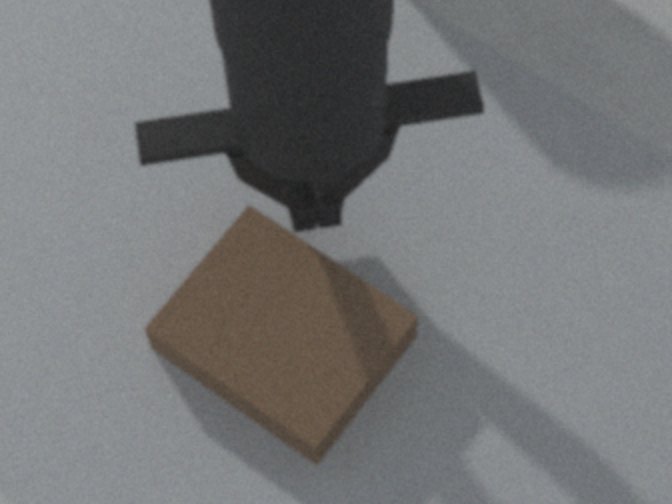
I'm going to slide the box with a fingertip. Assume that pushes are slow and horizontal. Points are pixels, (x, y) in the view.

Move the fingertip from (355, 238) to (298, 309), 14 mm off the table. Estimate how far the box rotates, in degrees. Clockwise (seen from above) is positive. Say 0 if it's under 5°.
0
